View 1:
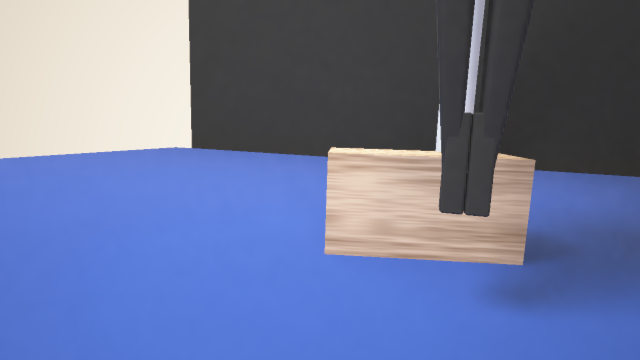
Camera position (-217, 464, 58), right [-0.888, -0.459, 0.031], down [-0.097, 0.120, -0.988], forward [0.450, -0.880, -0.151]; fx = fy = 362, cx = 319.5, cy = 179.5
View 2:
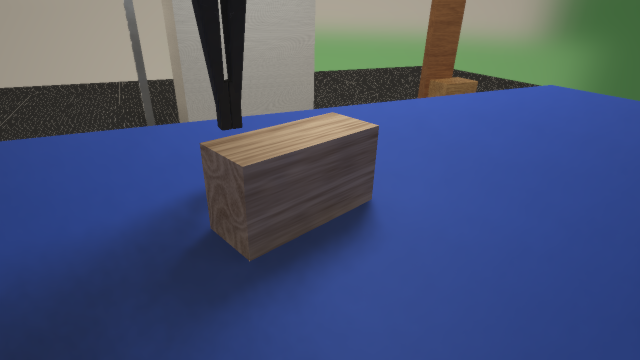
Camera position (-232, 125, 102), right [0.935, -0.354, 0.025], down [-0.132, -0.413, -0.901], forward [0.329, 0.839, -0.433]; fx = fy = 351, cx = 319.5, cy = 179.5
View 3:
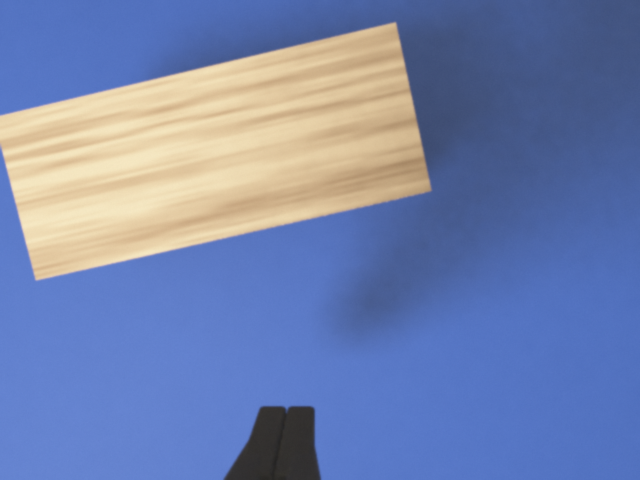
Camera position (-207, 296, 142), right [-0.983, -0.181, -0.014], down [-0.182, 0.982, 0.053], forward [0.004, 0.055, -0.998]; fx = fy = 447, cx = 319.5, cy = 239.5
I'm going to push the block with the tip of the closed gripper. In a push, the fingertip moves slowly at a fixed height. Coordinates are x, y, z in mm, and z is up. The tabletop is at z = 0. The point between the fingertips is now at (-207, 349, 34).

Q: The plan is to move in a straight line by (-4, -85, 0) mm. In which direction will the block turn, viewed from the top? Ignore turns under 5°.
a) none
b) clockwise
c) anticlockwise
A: c

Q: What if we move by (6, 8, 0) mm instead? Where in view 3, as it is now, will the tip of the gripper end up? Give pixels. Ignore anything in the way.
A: (257, 448)

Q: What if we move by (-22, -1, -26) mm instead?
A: (364, 394)

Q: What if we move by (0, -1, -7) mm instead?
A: (290, 407)
